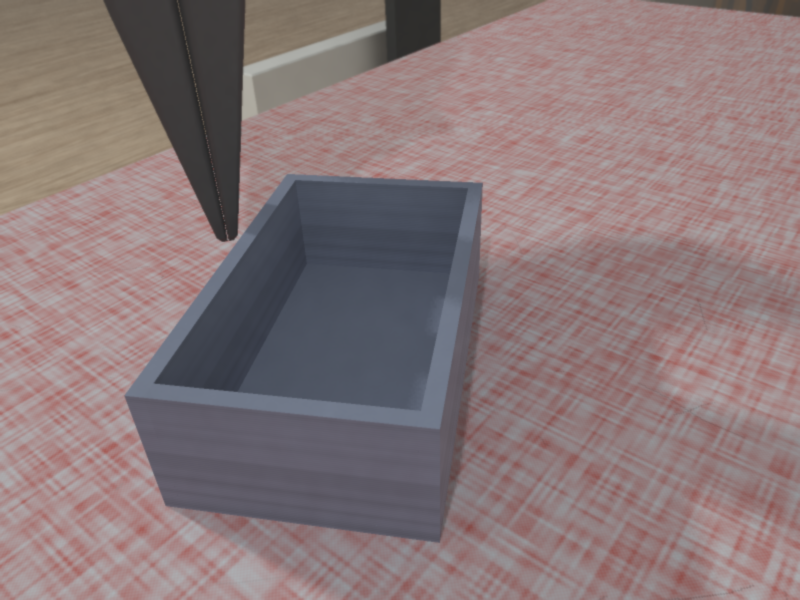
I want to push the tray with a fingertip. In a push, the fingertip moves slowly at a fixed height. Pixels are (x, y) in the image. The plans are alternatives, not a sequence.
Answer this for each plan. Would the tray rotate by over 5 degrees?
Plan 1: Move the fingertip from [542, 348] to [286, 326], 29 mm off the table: Yes.
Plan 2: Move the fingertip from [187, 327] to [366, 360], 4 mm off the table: No.
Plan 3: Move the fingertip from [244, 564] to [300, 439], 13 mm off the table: No.
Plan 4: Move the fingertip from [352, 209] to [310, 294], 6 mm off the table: Yes.
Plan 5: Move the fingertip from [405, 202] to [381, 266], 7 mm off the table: No.
